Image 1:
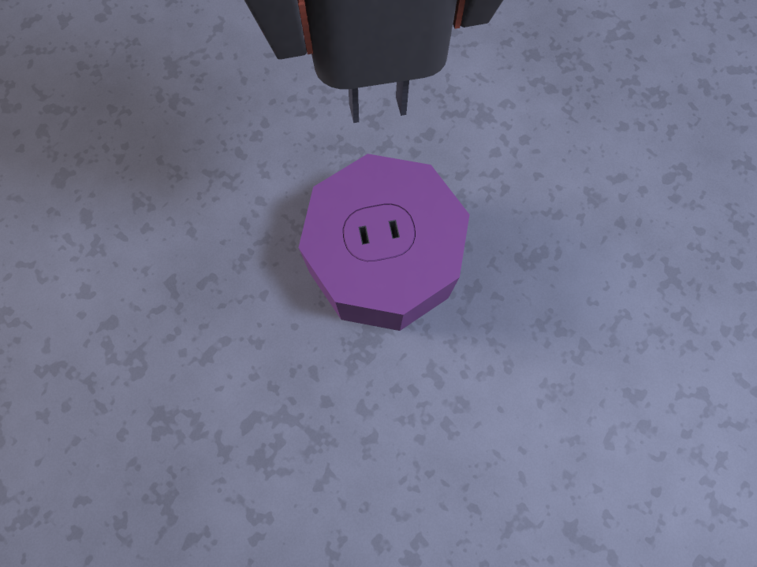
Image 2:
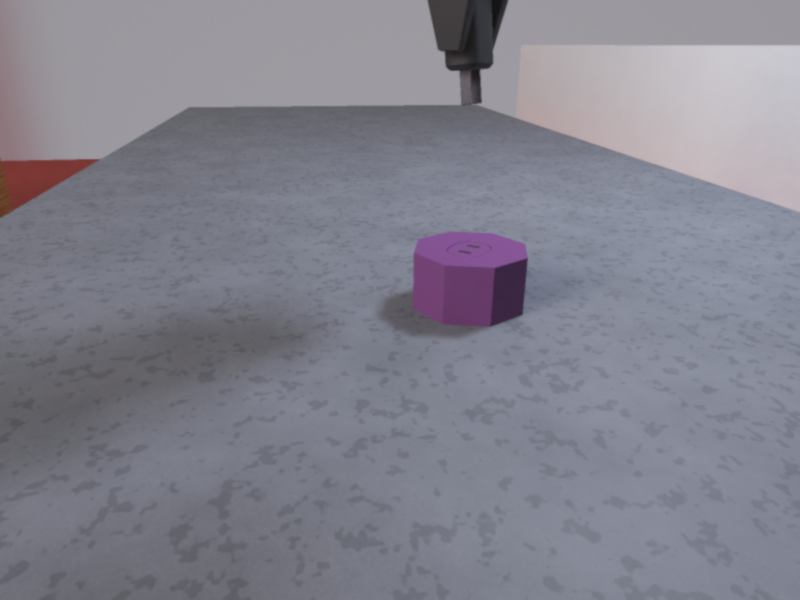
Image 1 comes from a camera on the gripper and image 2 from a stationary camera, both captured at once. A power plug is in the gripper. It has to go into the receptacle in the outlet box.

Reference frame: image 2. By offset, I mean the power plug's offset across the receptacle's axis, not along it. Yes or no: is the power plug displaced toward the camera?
No

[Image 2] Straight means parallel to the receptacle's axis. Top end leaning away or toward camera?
away

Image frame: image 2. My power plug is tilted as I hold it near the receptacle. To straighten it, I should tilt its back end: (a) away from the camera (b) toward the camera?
b

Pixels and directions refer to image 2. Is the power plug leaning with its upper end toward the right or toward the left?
Its upper end is leaning toward the left.

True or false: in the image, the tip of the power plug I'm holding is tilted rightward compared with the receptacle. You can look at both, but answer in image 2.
True

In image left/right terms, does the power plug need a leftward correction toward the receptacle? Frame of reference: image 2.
No
